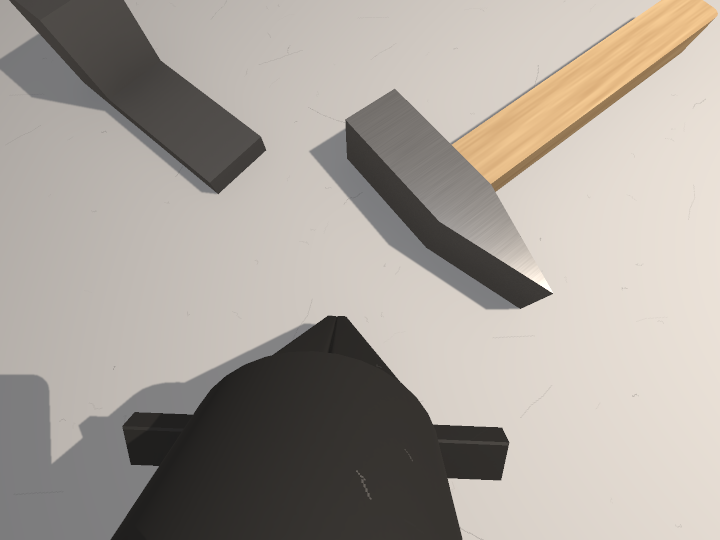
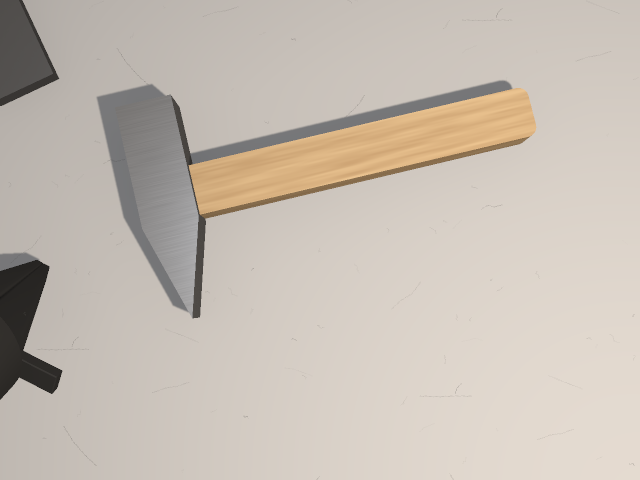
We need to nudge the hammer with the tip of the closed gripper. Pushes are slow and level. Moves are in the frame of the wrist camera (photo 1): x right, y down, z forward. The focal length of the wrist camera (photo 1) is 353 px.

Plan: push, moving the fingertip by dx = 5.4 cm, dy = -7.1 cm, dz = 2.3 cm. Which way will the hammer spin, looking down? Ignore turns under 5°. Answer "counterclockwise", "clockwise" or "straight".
straight

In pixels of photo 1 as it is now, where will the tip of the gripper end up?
(446, 177)

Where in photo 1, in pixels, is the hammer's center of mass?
(445, 179)
